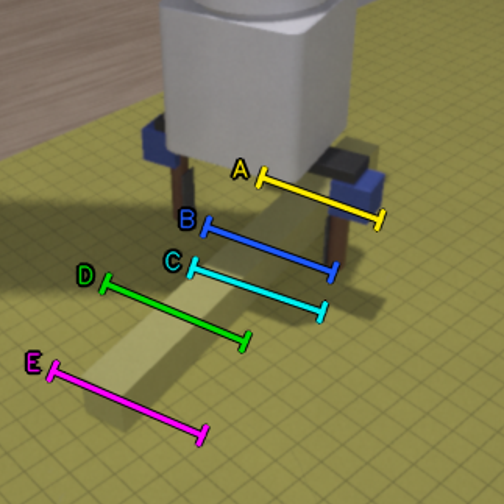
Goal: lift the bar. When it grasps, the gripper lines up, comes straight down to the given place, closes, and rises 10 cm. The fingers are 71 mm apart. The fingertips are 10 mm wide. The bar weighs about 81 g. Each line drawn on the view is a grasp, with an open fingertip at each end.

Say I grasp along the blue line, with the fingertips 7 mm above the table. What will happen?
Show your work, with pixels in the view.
Open fingertips: (206, 226) and (333, 272)
Way in: clear.
The fingers overlap it by 13 mm from their tips.
Width at the pads: 19 mm
Once gripped, the pads press on it head-on.
Weight: about 81 g
Center of mass: (253, 259), 15 mm horizontally from the middle of where it's gripped
The pads can hold that.
Answer: It's held firmly, and lifts cleanly.
